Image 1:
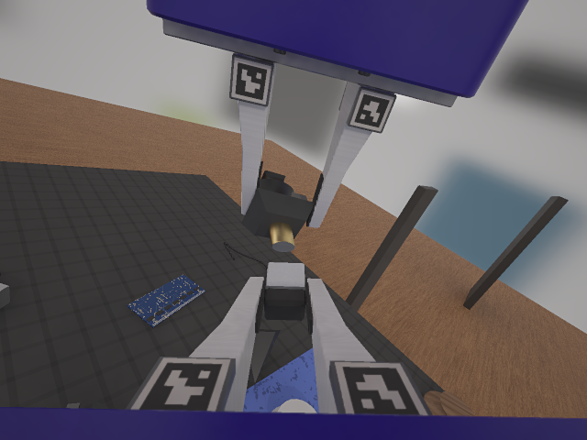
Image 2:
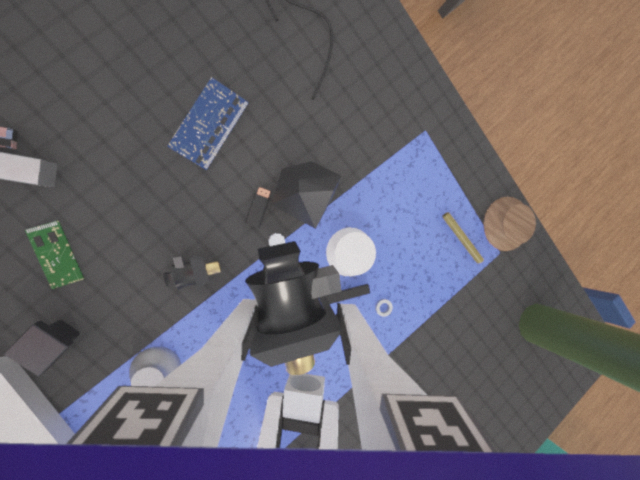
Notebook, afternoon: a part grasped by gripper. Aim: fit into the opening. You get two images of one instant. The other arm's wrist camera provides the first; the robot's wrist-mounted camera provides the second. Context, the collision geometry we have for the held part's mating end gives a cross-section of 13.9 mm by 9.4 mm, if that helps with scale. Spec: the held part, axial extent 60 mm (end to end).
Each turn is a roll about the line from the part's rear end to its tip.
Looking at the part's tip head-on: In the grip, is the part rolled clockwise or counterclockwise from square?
Clockwise

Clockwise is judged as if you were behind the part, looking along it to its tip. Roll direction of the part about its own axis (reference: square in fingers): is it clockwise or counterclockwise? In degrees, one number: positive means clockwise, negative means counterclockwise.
-13.0

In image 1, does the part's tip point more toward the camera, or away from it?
Toward

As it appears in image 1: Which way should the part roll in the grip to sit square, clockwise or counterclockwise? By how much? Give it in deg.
Counterclockwise, 13.0 degrees
